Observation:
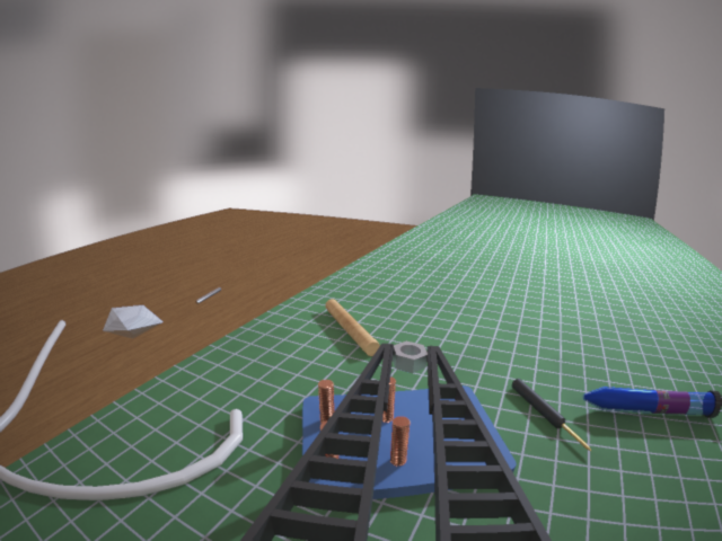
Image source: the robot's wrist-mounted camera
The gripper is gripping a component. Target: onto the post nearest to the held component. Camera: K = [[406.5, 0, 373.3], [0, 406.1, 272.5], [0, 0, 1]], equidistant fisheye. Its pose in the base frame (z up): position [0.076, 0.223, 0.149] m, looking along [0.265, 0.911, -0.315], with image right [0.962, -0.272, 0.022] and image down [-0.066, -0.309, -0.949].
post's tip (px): x=401, y=421
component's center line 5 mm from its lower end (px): x=410, y=353
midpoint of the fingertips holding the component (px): x=410, y=349
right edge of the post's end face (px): x=409, y=421
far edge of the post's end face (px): x=401, y=415
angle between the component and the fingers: 89°
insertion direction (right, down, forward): [-0.02, 0.95, 0.32]
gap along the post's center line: 29 mm
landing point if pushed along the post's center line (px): x=404, y=418
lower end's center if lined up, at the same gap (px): x=405, y=366
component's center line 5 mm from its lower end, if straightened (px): x=409, y=353
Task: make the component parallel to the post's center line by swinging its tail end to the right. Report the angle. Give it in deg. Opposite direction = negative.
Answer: -3
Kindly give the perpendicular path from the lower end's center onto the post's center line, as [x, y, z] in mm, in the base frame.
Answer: [-2.0, -1.6, 0.0]
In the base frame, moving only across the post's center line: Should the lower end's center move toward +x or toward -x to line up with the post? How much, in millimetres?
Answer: -x, 2 mm
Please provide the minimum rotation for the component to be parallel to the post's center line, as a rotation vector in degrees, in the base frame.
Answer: [-2, -3, 0]
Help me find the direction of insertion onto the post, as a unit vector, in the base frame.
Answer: [0.00, 0.00, -1.00]
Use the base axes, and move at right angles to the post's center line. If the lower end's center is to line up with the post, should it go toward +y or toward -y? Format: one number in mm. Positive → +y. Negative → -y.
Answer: -2
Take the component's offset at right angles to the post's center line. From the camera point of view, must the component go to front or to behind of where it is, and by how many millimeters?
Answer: To front, 2 mm
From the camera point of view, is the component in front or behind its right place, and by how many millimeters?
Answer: Behind, 2 mm
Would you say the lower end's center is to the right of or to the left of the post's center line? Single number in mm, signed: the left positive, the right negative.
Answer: -1
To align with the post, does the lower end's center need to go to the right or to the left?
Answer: left
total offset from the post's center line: 3 mm
